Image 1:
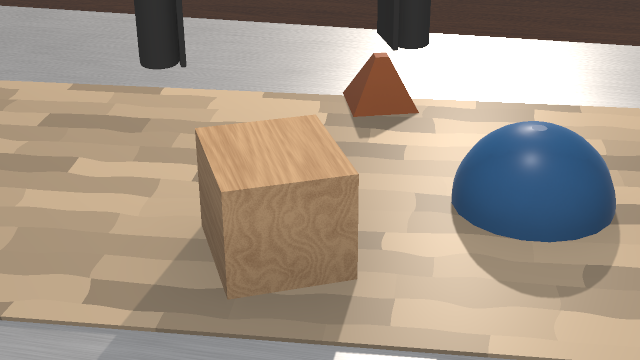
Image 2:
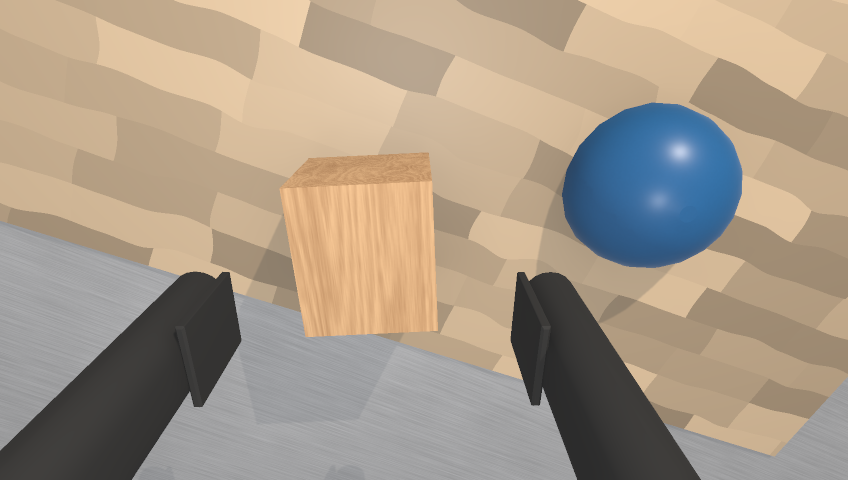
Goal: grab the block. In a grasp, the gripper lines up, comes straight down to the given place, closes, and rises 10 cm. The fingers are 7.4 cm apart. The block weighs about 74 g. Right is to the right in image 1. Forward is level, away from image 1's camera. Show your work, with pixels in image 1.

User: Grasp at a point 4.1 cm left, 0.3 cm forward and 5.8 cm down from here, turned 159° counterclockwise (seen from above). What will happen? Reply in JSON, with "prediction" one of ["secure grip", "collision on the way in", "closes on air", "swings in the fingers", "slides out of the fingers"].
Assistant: Open fingertips: (95, 183) and (277, 194)
Their height above the table: 2.2 cm
Way in: a finger hits the block at (317, 142).
Answer: {"prediction": "collision on the way in"}
